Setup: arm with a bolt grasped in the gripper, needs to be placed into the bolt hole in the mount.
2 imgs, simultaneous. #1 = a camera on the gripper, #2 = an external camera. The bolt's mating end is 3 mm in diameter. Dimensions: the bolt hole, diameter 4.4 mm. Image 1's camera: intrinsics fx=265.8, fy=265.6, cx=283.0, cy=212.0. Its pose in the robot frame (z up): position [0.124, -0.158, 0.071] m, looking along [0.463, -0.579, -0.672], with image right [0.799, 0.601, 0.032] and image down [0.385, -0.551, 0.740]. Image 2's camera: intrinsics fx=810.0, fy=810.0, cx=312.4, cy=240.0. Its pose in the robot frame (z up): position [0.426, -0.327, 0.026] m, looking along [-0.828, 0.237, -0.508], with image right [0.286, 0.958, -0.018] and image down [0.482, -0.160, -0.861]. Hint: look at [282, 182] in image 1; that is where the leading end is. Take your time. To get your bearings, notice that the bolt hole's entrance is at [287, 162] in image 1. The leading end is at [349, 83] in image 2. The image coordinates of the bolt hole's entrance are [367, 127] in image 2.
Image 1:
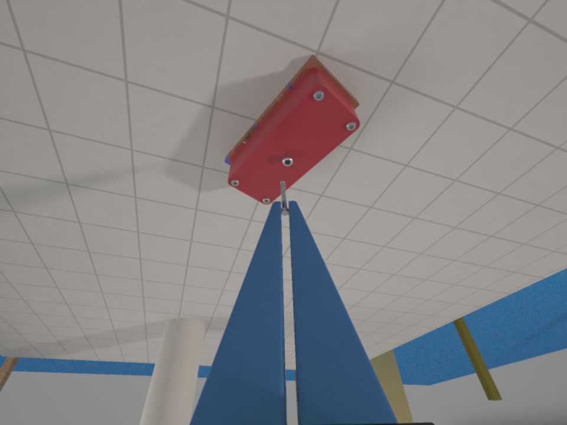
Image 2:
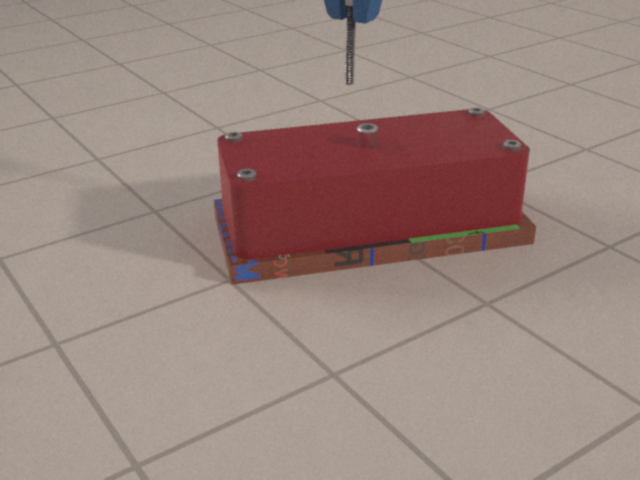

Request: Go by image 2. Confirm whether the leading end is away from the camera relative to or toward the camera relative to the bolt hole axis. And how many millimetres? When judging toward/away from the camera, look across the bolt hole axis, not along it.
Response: Toward, 1.8 mm

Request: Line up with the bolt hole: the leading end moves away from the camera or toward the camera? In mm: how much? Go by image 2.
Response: Away, 1.8 mm

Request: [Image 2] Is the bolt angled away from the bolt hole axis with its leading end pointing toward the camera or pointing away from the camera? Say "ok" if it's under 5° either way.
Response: ok

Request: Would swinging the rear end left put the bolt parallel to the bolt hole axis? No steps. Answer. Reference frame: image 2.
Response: Yes

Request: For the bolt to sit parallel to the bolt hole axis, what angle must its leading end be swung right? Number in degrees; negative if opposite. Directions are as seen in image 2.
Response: 2

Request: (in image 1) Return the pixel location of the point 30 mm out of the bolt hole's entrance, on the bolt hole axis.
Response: [289, 192]

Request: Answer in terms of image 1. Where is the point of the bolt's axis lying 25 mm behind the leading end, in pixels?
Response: [284, 210]

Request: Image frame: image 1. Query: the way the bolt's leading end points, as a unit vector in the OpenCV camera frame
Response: [-0.06, -0.73, 0.68]

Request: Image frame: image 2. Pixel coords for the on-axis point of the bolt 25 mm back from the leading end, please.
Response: [351, 2]

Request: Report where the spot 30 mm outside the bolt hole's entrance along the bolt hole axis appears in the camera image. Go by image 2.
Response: [369, 35]

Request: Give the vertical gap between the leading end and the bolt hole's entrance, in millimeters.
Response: 15.2 mm

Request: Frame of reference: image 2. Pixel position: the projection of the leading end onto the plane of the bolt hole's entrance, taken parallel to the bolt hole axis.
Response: [348, 129]

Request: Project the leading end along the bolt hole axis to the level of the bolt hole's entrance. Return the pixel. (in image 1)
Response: [281, 168]
